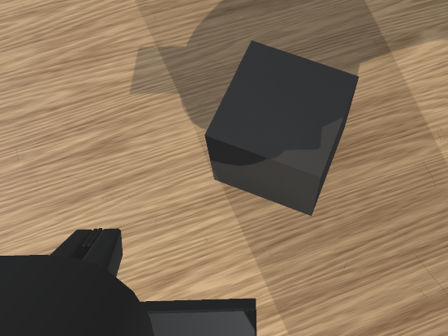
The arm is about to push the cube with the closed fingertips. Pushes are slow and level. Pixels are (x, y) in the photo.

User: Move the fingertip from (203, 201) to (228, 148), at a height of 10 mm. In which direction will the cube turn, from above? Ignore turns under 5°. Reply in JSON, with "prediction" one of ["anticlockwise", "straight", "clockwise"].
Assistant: {"prediction": "clockwise"}

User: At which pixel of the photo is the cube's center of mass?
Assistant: (282, 131)

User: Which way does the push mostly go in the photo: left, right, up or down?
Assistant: up
